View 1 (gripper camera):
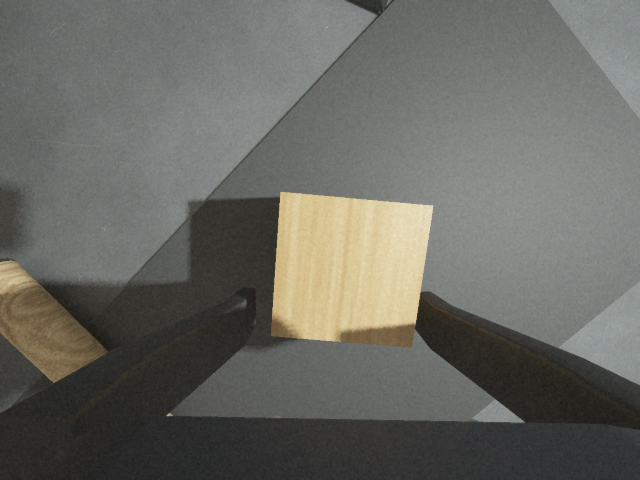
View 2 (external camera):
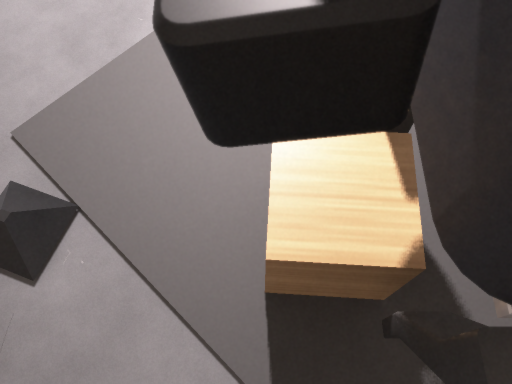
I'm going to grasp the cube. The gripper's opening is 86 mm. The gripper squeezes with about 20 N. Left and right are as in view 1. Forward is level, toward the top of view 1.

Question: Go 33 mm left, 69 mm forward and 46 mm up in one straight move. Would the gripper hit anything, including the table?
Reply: Yes
